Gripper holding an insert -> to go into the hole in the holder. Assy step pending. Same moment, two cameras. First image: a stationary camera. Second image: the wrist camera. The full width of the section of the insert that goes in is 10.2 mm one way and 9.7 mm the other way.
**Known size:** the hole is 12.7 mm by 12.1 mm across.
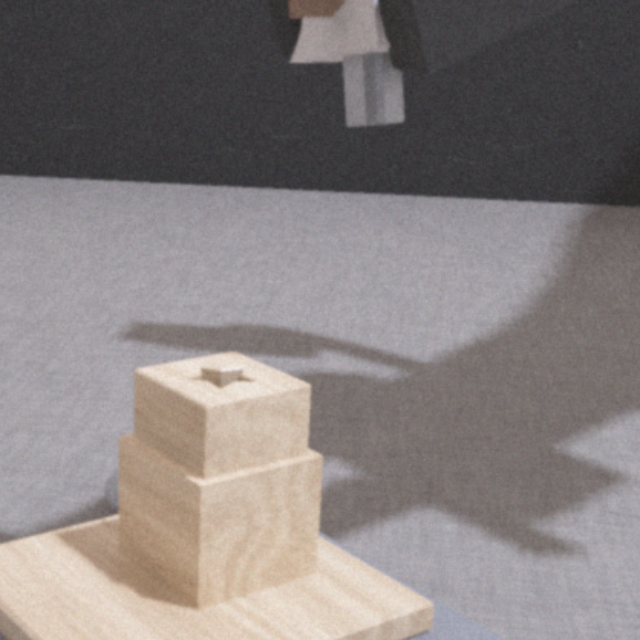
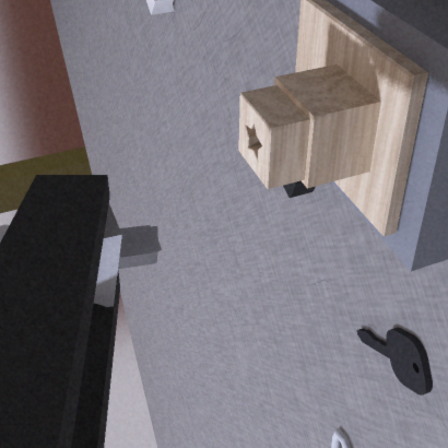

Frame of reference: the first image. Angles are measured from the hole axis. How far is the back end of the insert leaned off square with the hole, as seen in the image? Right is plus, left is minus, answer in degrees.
-7°
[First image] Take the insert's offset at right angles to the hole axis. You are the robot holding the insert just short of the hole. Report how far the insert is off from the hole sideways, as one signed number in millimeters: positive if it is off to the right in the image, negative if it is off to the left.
+25 mm
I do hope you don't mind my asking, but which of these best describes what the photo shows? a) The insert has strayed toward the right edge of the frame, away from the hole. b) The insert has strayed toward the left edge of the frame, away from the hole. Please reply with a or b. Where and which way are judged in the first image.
a
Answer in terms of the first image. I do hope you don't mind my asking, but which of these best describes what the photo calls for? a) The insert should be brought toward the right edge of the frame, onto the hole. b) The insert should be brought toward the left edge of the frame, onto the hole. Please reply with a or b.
b
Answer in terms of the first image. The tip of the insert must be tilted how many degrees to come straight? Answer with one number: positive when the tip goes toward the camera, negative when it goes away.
-8°
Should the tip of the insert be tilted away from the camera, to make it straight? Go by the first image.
Yes
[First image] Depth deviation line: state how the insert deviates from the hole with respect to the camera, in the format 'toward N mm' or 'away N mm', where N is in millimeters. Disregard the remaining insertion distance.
away 20 mm
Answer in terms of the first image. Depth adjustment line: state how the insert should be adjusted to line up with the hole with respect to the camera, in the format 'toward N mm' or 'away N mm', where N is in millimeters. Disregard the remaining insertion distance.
toward 20 mm
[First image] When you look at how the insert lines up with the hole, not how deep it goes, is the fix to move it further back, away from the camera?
No
